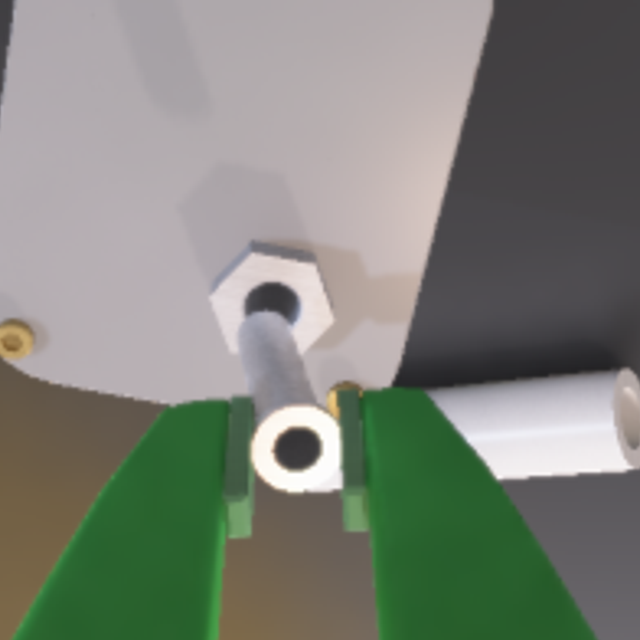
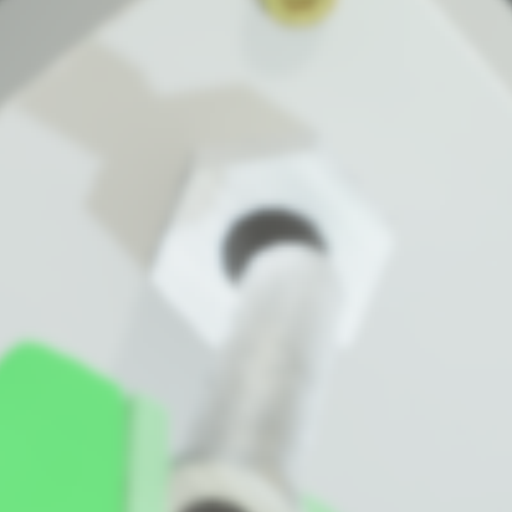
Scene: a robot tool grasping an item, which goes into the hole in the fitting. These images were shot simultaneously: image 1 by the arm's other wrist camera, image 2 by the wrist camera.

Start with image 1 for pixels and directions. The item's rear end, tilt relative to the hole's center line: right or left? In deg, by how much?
Right, 7°
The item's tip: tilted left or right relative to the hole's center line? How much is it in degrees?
Left, 7°
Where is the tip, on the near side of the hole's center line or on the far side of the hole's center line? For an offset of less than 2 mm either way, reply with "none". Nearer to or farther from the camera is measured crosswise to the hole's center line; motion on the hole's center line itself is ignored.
none
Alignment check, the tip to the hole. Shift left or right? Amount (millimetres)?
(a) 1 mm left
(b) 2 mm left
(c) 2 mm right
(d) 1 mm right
d
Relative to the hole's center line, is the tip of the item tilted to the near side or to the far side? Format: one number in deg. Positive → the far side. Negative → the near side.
5
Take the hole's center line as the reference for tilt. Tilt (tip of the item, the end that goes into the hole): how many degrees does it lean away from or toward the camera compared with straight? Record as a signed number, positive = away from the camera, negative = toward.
5°
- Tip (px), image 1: (264, 337)
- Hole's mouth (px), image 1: (272, 309)
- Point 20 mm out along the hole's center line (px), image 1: (269, 388)
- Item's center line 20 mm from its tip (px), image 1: (285, 406)
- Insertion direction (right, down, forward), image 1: [0.00, -0.39, 0.92]
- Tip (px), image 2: (293, 295)
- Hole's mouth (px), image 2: (271, 259)
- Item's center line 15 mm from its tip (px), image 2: (258, 407)
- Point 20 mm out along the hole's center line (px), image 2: (278, 407)
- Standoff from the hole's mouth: 6 mm
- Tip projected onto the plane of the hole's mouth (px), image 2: (291, 255)
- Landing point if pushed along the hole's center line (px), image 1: (265, 316)
